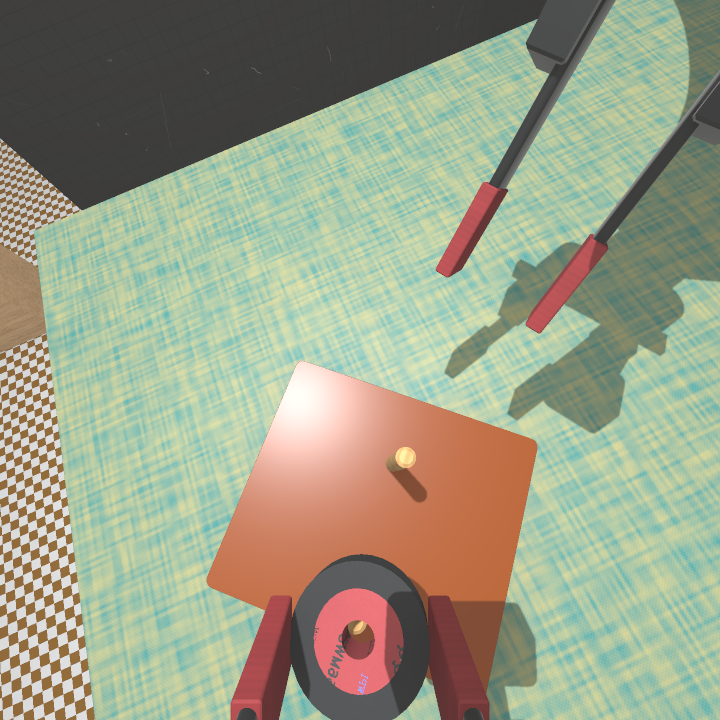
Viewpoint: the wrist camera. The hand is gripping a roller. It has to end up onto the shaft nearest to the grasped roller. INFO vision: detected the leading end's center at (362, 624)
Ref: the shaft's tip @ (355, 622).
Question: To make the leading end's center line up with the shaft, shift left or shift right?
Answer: Left
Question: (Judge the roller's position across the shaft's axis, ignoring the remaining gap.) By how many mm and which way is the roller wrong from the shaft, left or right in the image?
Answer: 2.6 mm right
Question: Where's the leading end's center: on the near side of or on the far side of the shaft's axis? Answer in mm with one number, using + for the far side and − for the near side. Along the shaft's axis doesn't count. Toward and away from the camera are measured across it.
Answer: -0.2
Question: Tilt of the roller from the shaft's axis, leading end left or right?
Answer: Right
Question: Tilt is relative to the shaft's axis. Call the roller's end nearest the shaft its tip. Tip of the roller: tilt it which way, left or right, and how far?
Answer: 7° to the left
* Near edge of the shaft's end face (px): (355, 613)
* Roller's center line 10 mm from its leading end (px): (359, 635)
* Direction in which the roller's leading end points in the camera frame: [0.12, 0.30, 0.95]
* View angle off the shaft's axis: 17 deg
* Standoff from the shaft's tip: 3.1 mm
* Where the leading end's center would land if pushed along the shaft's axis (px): (362, 621)
